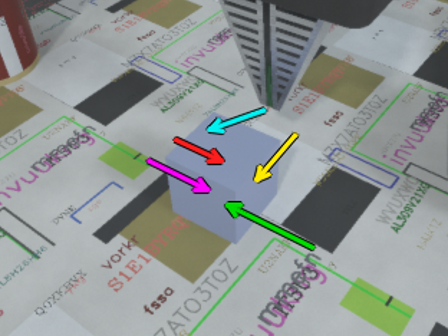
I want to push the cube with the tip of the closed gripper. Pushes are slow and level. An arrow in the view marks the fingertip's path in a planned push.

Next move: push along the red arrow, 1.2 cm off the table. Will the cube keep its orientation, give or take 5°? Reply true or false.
false

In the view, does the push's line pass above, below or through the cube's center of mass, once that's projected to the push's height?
Above it

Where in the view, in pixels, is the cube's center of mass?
(224, 177)

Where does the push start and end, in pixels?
From (175, 139) to (221, 160)
